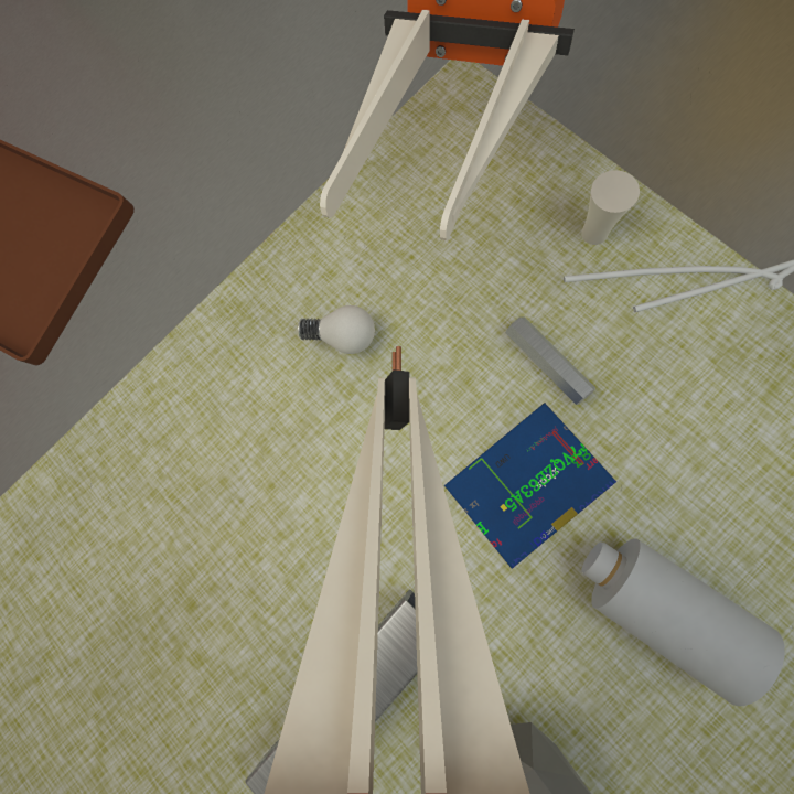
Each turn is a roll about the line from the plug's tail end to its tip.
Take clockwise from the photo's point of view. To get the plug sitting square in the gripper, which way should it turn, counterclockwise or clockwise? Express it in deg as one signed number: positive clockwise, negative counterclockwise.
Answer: -17.3
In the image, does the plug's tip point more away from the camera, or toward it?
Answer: Away
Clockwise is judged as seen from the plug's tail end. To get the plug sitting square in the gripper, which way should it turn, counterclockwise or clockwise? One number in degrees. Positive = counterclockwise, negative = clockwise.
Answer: 17.3
